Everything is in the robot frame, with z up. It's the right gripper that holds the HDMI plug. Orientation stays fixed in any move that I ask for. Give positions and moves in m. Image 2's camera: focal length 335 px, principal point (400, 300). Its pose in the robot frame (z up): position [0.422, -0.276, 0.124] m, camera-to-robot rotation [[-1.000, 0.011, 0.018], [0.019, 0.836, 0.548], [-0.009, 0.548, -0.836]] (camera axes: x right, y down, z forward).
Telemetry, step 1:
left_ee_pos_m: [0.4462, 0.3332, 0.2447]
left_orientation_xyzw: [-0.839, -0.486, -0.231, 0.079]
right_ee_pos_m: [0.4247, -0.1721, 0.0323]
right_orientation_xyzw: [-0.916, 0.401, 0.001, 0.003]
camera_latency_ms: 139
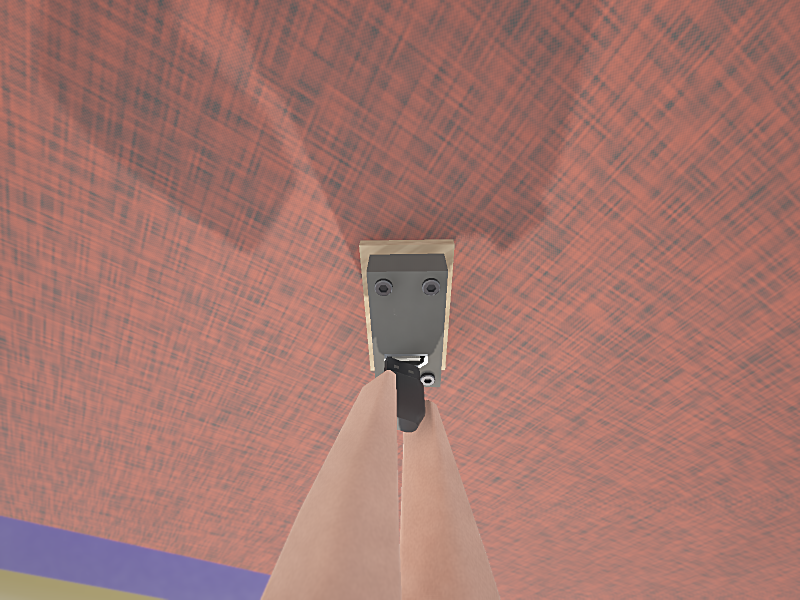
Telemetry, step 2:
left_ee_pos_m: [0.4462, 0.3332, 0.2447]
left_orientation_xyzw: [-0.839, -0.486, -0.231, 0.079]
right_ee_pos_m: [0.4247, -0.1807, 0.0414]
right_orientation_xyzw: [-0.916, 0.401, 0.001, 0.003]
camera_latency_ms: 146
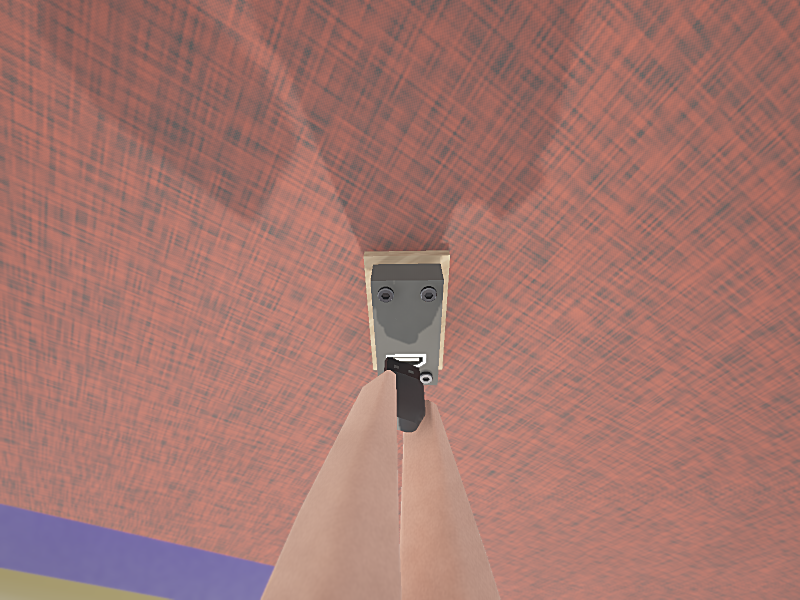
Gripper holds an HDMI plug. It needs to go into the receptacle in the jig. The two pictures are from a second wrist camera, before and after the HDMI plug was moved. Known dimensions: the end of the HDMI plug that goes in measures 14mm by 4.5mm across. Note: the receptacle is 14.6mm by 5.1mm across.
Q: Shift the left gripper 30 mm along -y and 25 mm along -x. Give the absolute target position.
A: [0.4212, 0.3032, 0.2447]
